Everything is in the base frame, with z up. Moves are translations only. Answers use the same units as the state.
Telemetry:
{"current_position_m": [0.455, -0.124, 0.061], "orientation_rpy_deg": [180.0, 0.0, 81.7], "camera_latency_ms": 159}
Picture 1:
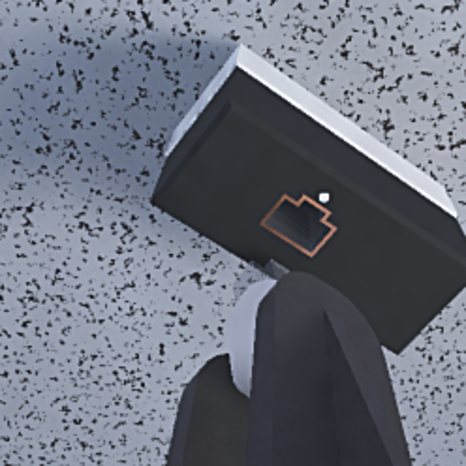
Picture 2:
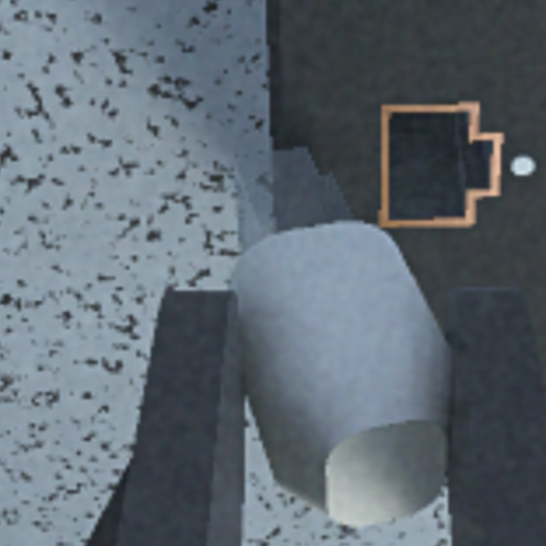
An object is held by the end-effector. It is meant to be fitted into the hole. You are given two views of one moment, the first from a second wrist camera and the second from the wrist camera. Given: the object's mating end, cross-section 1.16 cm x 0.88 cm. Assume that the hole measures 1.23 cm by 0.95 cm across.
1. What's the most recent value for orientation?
[180.0, 0.0, 81.7]
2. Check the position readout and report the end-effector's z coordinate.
0.061
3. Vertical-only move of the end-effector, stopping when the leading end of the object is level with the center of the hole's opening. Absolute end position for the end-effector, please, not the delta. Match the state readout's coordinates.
[0.455, -0.124, 0.058]
